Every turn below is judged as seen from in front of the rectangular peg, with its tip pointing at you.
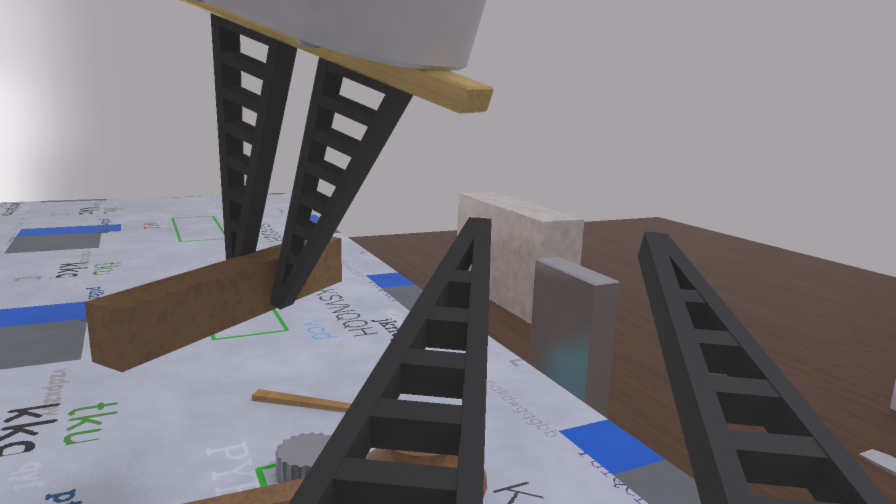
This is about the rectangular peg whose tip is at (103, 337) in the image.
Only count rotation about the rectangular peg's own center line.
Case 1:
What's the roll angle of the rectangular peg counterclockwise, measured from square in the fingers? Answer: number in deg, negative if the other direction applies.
17

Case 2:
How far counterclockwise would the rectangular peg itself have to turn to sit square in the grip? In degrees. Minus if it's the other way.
-17
